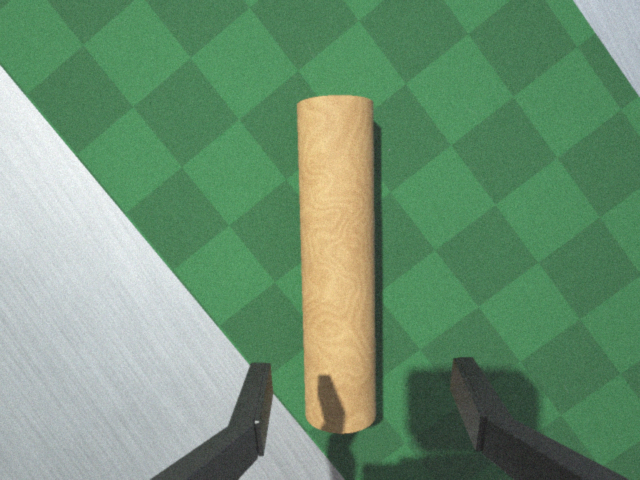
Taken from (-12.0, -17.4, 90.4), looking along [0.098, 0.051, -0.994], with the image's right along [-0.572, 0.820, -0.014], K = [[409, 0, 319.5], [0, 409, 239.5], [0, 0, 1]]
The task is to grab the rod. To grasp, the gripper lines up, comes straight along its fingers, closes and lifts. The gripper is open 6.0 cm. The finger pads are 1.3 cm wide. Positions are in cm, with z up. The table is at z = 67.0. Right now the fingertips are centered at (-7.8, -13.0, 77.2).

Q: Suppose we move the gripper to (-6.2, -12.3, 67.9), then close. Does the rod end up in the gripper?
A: Yes.

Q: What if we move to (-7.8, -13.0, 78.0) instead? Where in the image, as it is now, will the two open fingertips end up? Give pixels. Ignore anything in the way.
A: (269, 388) and (458, 383)

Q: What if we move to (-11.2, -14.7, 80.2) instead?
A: (275, 287) and (514, 280)
